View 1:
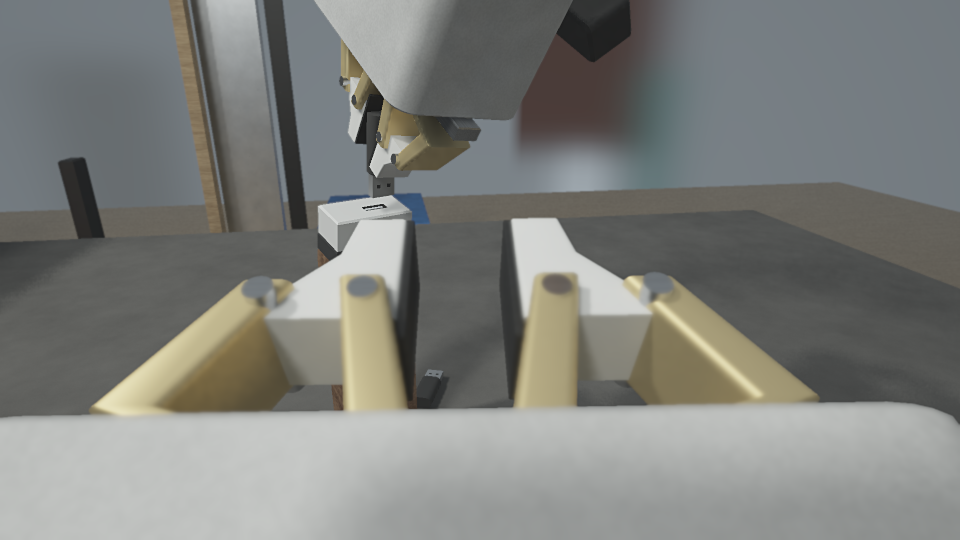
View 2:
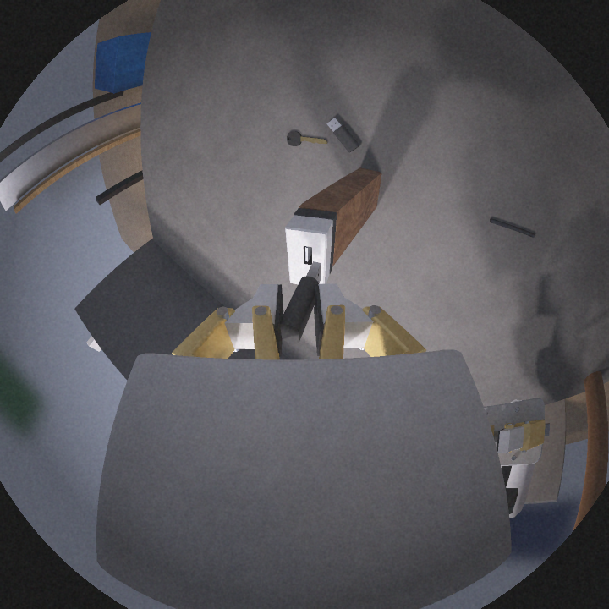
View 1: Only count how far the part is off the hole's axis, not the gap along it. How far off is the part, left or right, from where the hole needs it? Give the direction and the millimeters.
3.0 mm right
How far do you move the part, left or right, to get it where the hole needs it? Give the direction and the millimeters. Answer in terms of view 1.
3.0 mm left
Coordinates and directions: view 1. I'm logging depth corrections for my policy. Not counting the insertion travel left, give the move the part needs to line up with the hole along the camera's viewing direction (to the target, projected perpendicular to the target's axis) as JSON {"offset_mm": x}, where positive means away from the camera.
{"offset_mm": 7.3}
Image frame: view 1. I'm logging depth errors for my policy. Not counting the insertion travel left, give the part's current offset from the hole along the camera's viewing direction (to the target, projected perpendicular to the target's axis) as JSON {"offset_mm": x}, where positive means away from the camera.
{"offset_mm": -7.3}
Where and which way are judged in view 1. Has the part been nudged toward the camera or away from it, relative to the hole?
Toward it
